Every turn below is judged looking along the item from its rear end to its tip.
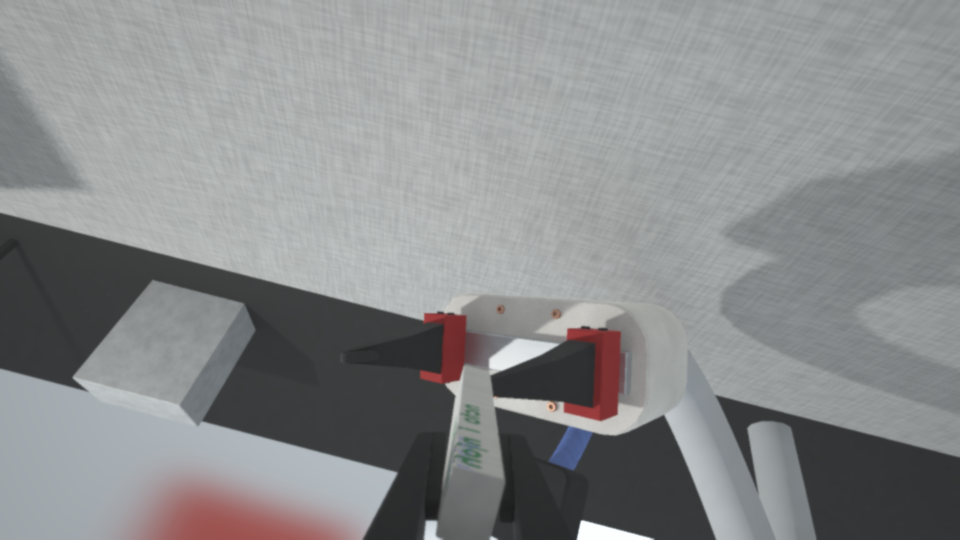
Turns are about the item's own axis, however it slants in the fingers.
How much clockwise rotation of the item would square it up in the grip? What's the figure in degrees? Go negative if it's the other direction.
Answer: -13.6
